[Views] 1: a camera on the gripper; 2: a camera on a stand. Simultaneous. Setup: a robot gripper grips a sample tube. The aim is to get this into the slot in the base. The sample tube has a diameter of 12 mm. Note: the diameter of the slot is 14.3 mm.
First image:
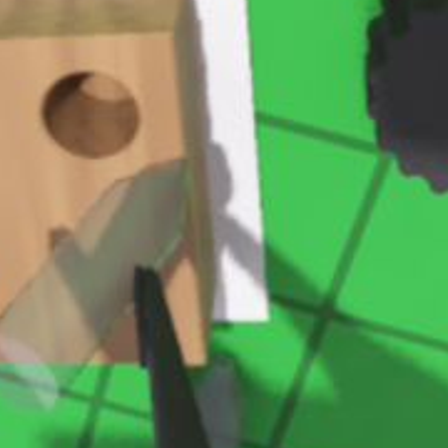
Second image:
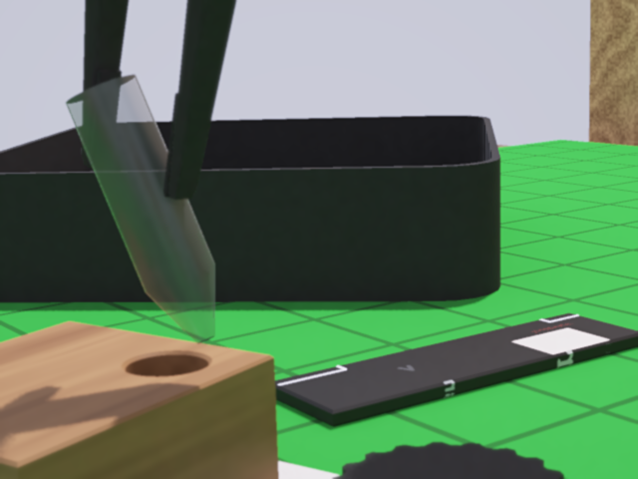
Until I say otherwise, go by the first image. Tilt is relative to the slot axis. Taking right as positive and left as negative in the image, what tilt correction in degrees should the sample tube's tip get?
-18°

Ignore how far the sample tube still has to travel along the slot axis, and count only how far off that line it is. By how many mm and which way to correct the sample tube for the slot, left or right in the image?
14 mm left

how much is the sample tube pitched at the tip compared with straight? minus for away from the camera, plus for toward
+13°

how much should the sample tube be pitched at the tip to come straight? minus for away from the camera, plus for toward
-13°

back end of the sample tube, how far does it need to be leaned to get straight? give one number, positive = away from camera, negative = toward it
-13°
